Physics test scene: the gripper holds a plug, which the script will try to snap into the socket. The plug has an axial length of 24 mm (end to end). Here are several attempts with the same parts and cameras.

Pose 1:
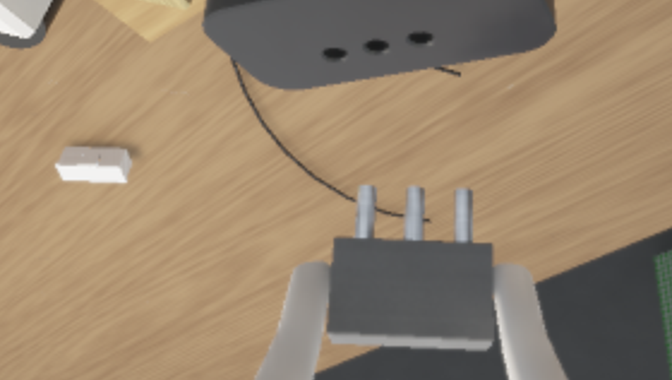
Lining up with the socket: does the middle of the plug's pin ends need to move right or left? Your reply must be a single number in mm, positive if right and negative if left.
-7.2
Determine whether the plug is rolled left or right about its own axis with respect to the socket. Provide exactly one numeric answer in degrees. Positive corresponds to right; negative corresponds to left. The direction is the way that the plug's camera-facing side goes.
21
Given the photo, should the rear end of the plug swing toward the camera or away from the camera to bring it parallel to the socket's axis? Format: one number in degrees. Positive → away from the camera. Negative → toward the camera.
-2
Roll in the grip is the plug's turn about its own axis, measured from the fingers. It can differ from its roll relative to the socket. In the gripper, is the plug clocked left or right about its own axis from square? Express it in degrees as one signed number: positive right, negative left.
0
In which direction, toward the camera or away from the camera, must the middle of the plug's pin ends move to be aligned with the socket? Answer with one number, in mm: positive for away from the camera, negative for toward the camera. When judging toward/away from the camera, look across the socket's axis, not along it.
-7.6
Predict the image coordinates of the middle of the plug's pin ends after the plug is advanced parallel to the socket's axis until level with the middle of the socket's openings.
(417, 70)

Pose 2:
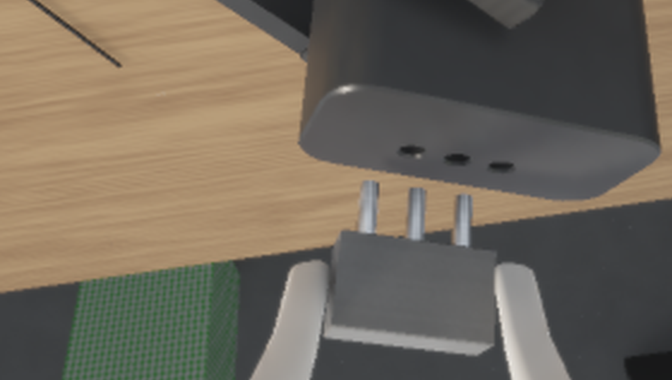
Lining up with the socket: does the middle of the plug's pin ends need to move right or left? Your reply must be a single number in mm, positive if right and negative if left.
6.5
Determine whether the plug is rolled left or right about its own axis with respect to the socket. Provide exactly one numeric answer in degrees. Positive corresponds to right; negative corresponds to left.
-7
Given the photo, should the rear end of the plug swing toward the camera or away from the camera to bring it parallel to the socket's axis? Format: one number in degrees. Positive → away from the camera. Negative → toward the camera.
-1
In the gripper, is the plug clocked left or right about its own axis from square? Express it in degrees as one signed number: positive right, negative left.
12
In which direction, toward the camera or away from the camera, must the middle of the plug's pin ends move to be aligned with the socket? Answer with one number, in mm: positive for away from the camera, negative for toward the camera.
-2.2
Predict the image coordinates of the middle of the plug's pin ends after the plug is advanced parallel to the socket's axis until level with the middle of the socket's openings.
(418, 164)

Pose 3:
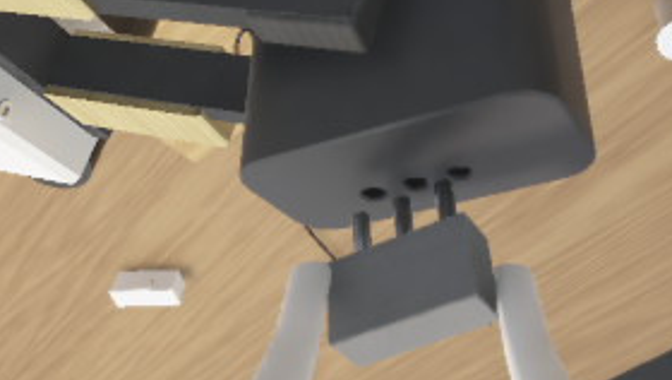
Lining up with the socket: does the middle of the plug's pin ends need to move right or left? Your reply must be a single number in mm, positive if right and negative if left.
2.5
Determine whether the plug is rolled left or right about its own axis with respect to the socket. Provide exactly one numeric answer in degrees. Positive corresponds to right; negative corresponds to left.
-1
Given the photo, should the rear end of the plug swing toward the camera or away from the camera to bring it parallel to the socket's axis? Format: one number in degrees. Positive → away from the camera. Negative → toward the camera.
11
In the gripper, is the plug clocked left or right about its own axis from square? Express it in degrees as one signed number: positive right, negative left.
-28
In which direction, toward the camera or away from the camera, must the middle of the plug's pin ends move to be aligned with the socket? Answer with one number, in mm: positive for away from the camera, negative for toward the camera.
-3.0
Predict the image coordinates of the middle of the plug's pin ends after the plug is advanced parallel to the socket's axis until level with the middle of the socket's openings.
(401, 192)

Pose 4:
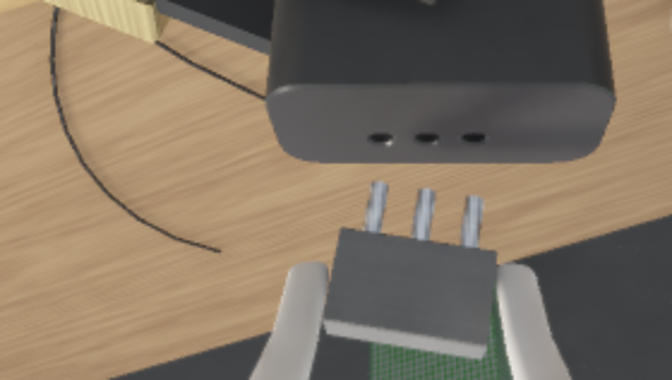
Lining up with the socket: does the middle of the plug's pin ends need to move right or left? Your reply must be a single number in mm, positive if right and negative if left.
0.1
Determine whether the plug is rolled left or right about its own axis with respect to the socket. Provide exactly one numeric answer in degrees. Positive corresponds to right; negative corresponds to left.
1
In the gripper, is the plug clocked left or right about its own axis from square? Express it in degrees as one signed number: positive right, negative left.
0
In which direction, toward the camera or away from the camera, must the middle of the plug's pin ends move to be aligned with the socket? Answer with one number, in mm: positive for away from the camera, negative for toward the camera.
0.0
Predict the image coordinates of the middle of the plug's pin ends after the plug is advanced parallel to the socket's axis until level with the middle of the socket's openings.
(426, 139)

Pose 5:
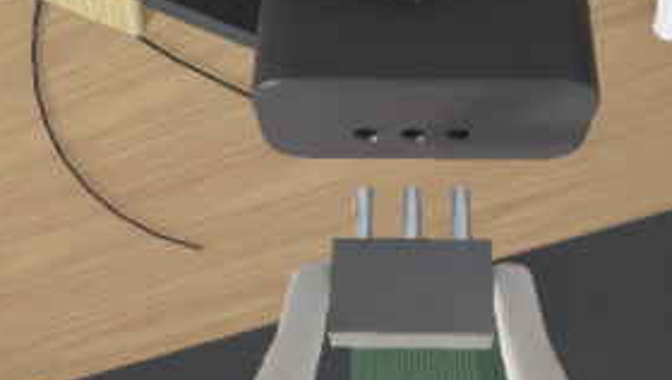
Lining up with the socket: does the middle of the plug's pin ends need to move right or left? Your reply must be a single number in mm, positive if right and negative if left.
0.0
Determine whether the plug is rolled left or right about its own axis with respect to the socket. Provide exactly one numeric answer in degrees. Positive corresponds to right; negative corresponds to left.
0
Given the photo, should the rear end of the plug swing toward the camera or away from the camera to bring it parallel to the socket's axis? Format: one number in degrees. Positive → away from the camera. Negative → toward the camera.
0
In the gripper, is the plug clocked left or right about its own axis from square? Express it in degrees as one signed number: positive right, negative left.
0
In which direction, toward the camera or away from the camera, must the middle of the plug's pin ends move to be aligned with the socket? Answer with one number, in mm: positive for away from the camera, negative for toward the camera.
0.0
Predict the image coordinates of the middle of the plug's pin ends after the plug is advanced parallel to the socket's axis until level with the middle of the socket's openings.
(412, 135)

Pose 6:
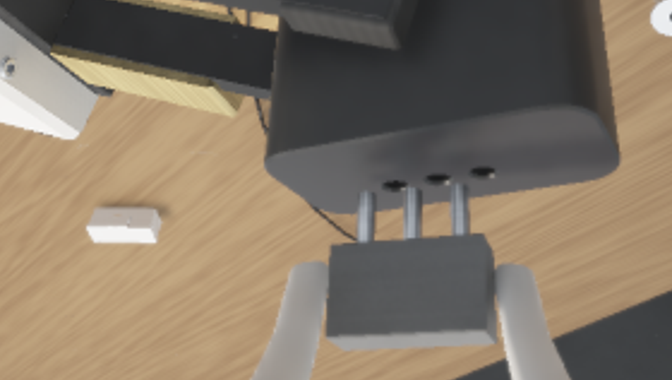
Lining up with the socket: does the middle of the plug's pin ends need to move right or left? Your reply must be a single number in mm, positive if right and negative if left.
4.4
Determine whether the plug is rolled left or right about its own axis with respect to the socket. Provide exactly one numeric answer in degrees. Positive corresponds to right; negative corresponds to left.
9
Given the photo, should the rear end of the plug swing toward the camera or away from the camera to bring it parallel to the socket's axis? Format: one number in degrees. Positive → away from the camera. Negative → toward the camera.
0
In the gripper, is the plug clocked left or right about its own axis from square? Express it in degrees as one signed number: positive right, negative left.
-14
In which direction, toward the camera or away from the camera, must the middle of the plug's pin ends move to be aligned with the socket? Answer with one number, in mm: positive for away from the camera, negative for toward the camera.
1.7
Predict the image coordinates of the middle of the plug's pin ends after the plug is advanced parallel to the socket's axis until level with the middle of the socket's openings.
(412, 176)

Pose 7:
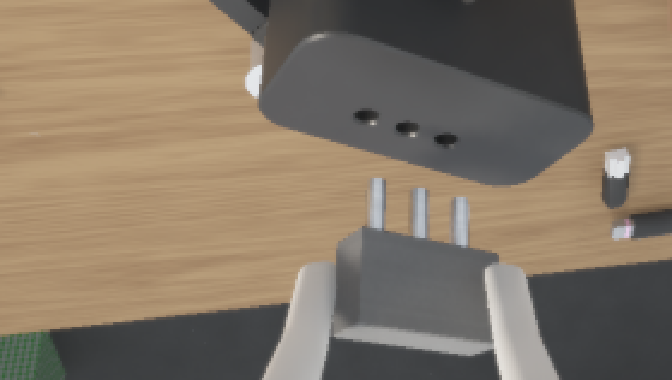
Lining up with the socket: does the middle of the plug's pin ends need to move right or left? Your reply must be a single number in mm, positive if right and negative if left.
-1.9
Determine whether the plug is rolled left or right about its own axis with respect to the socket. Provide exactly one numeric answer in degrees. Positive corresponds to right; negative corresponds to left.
1
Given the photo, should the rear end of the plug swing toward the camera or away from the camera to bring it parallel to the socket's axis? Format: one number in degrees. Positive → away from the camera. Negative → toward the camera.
-6
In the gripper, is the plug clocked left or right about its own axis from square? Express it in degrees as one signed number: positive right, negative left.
30
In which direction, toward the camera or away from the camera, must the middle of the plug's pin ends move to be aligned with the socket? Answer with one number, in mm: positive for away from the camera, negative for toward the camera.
0.3
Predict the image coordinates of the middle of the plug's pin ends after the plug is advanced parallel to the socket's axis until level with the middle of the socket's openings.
(418, 128)
